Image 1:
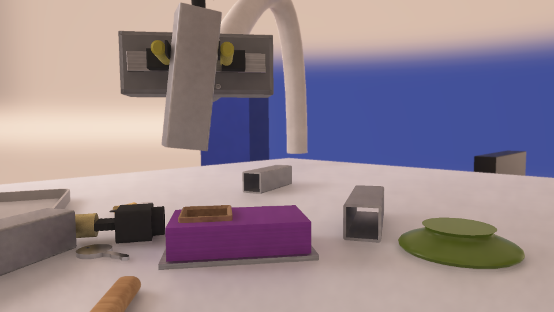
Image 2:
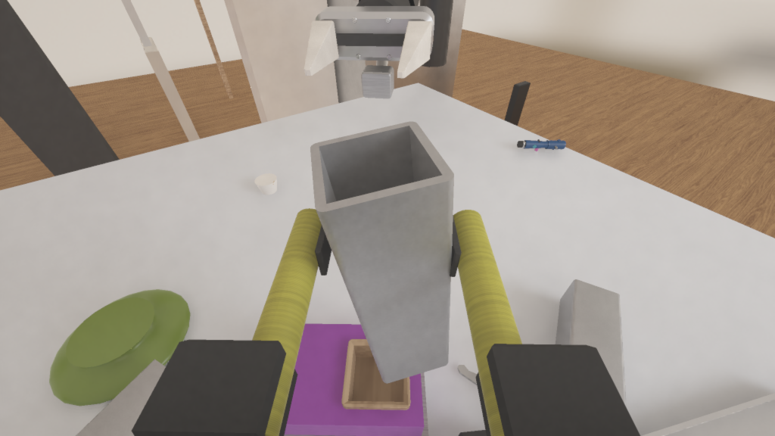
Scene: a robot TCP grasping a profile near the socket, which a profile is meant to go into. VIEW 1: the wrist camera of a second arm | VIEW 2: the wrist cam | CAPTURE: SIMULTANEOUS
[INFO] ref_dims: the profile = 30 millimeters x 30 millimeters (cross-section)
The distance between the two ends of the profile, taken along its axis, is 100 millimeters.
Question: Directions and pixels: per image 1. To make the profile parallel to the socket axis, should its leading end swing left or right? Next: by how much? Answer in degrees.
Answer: 7.1° right
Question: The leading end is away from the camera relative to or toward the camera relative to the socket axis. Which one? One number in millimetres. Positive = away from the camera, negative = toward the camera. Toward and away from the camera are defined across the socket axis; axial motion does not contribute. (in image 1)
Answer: 5.4
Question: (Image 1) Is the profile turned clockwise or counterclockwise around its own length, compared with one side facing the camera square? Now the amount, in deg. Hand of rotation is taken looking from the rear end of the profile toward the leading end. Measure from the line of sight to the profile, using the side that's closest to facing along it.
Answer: 9.2° counterclockwise
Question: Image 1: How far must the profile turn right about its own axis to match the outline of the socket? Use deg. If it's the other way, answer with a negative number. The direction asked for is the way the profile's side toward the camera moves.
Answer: -14.2
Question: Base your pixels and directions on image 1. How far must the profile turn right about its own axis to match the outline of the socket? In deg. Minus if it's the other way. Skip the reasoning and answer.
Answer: -14.2
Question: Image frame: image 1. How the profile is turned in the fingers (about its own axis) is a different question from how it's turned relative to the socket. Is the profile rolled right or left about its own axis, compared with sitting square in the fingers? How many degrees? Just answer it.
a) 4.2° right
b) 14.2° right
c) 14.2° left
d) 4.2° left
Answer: b
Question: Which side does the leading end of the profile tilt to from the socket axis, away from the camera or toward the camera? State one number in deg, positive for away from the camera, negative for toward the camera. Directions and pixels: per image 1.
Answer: -0.3
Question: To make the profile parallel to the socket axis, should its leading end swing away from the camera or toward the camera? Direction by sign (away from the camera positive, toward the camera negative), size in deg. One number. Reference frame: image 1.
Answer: 0.3
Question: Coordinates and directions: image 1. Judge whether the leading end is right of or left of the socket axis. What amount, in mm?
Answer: 15.3 mm left
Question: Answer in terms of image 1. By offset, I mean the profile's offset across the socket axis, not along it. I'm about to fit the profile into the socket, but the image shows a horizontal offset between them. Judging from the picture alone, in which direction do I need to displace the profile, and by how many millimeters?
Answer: Right, 15.3 mm.
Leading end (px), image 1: [184, 147]
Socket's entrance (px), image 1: [206, 210]
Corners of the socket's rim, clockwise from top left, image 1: [187, 207], [227, 205], [227, 214], [183, 216]
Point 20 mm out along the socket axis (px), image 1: [205, 184]
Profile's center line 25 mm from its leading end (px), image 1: [187, 114]
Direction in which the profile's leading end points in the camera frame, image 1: [-0.11, 0.99, 0.05]
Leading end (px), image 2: [407, 341]
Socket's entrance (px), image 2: [377, 370]
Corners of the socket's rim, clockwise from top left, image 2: [353, 344], [403, 344], [404, 400], [347, 399]
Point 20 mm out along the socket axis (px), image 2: [376, 356]
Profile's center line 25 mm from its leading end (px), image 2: [402, 314]
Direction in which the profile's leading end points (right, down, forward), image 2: [0.13, 0.72, 0.68]
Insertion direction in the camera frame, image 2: [0.00, 0.74, 0.68]
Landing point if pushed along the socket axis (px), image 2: [403, 378]
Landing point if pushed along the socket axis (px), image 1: [185, 210]
